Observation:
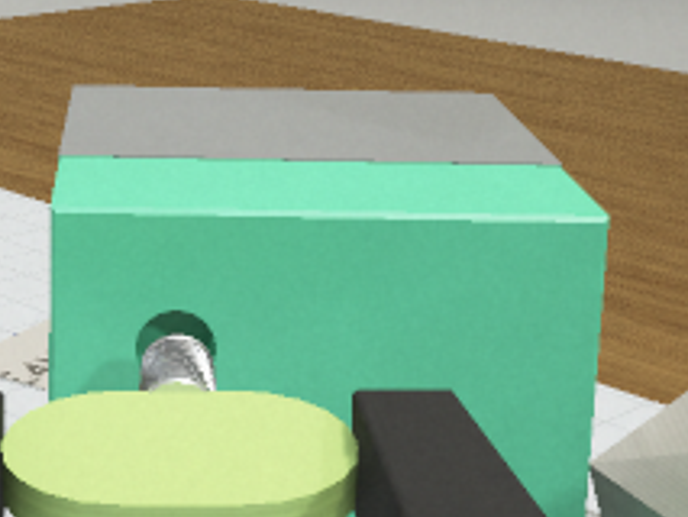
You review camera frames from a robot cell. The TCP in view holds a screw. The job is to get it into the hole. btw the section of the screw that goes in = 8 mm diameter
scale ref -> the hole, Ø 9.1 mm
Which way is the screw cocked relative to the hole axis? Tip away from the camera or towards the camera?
Towards

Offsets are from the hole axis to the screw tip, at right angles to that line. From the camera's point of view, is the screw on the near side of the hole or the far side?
The near side.

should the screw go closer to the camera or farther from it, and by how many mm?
farther from the camera, 2 mm

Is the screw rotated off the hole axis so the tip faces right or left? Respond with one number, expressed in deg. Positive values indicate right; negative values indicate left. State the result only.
1

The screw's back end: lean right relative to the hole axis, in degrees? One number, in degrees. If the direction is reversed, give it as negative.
-1

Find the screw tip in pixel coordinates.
[177, 367]

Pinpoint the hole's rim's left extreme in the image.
[135, 351]

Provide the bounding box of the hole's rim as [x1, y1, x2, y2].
[135, 310, 215, 387]

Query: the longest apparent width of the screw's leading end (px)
72

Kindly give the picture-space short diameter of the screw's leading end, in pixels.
66

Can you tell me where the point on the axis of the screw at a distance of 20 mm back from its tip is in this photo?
[179, 455]

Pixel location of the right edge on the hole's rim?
[216, 347]

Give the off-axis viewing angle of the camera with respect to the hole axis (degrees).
20

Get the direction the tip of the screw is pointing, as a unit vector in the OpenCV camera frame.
[0.02, -0.27, 0.96]

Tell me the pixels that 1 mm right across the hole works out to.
8.9

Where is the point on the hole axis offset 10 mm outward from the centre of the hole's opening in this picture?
[177, 381]

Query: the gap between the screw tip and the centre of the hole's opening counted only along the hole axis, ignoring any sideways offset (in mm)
12

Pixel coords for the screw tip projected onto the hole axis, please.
[177, 388]

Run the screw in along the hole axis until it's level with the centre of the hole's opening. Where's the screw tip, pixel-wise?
[175, 329]
